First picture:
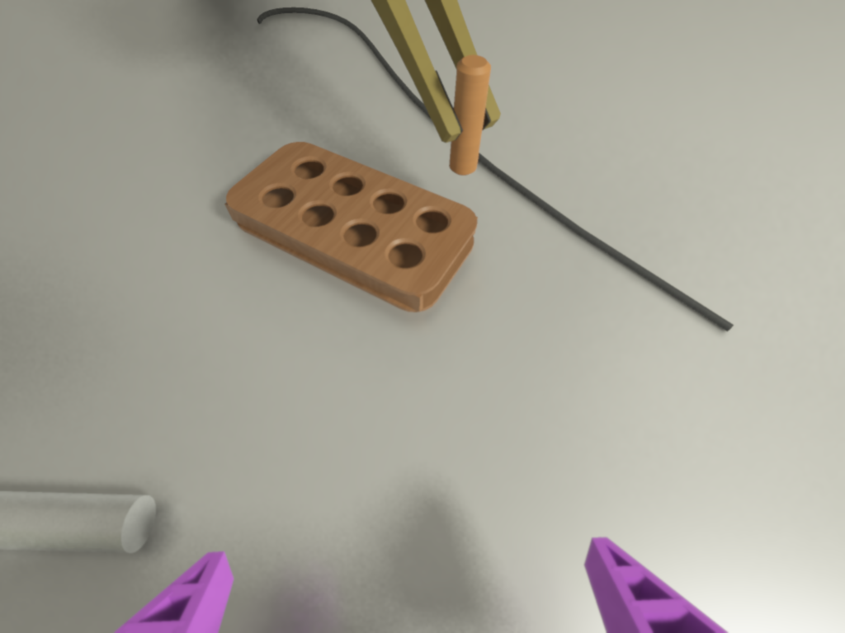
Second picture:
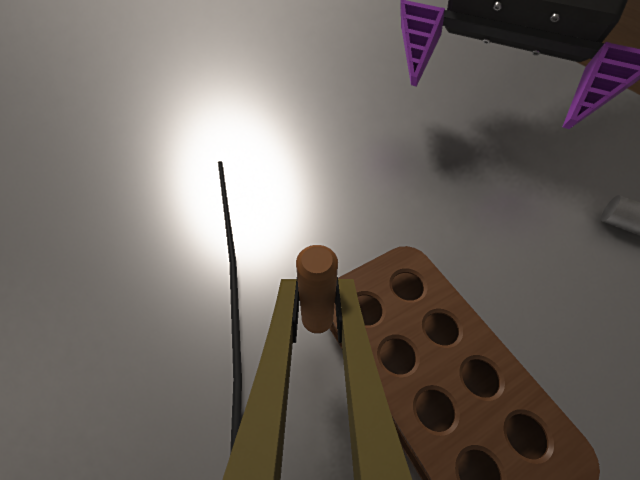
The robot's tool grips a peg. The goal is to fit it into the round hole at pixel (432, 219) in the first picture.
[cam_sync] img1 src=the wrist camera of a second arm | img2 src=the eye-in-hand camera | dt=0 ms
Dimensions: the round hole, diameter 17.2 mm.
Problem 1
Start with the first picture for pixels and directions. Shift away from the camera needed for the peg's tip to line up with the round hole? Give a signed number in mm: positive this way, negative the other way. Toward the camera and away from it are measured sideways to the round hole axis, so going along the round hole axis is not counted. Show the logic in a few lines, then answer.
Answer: The first picture: tip at (462, 168), round hole at (432, 219)
The second picture: tip at (317, 319), round hole at (366, 308)
Let g be the gap along the axis, d the offset away from the first picture's camera, and s the offset to the right in the first picture
s ≈ 13.9 mm
In the first picture it looks 26.8 mm out along the axis: 0.71 g + 0.7 d - 0.03 s = 26.8
In the second picture it looks -11.3 mm out along the axis: 0.41 g - 0.87 d + 0.26 s = -11.3
Solving: g = 14.6 mm, d = 24.0 mm
So: -24.0

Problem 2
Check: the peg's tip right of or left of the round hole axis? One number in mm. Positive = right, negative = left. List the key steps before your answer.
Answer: Tip at (462, 168), round hole at (432, 219)
Gap along the axis ≈ 14.6 mm
Pushed straight in, it lands at (460, 190)
Its miss has a component of 25.5 px right
Scale that way ≈ 1.84 px/mm
Offset = 25.5 / 1.84 = 13.9 mm
So: 13.9

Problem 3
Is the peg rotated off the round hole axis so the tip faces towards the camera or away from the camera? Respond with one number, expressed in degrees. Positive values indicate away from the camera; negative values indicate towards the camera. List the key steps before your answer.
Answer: If it were straight, the peg would be seen about 52° from end-on
It's seen about 52° from end-on
Its top leans 52 - 52 = 0°
So: 0

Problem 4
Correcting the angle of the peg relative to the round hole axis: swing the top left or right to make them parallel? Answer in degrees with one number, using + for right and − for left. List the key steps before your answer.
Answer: Tip at (462, 168)
50 mm back along its center line: (473, 72)
If it were straight, that would be at (473, 72)
The difference has a component of 0.0 px left
At about 2.33 px/mm, that's 0.0 / 2.33 = 0.0 mm
Its top leans asin(0.0 / 50) = 0° that way
So: 0

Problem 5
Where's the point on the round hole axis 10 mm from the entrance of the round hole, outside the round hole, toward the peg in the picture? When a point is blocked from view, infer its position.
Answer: (432, 205)

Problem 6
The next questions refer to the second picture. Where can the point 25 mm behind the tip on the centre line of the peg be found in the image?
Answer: (317, 296)

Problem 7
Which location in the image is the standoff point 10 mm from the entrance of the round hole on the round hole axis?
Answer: (368, 300)

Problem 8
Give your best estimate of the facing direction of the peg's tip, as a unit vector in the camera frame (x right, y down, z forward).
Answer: [0.00, 0.57, 0.82]

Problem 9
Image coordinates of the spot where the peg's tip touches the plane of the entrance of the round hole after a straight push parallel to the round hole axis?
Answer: (317, 330)

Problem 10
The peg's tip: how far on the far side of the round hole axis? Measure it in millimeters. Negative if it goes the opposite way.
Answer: -15.8

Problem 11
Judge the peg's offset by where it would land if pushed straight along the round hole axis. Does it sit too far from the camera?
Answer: No.
